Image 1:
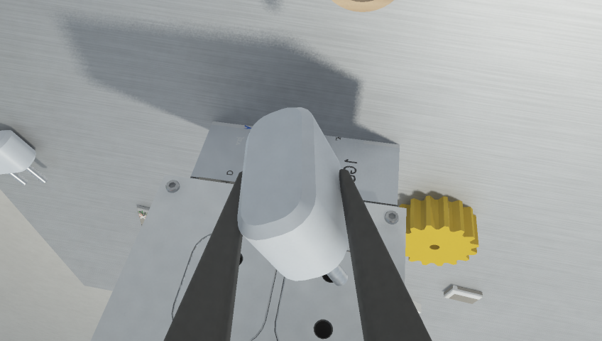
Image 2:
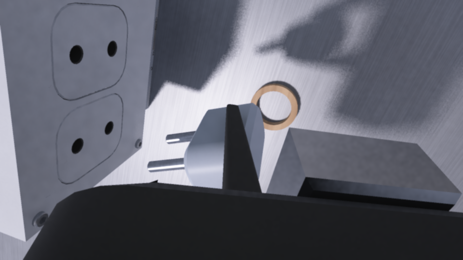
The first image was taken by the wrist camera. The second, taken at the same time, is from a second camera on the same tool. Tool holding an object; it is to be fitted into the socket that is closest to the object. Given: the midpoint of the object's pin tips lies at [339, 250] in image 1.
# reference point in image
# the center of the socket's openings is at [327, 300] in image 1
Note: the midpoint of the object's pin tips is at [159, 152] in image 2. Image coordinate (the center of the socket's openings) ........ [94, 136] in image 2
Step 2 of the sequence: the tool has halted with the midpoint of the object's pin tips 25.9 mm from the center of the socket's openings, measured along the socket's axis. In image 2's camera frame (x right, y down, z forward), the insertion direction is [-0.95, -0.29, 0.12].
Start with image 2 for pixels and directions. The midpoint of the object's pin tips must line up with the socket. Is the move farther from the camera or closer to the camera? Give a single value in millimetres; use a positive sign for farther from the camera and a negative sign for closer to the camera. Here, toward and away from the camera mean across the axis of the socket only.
-6
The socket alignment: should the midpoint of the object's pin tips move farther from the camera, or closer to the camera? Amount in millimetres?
6 mm closer
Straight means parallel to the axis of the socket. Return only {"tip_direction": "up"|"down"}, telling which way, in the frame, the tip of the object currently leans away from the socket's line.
{"tip_direction": "down"}
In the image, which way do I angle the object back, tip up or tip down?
Tip up
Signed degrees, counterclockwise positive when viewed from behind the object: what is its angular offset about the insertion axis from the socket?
+11
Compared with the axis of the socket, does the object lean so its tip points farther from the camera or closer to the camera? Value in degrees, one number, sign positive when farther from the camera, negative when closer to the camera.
14
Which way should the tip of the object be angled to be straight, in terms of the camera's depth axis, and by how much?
Toward the camera, 14°
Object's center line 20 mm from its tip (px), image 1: [311, 212]
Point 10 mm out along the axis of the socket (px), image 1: [328, 288]
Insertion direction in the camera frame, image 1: [0.00, 0.61, 0.79]
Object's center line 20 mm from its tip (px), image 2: [203, 147]
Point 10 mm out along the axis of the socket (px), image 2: [116, 143]
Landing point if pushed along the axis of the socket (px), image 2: [103, 134]
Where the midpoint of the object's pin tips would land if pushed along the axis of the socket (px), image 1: [333, 285]
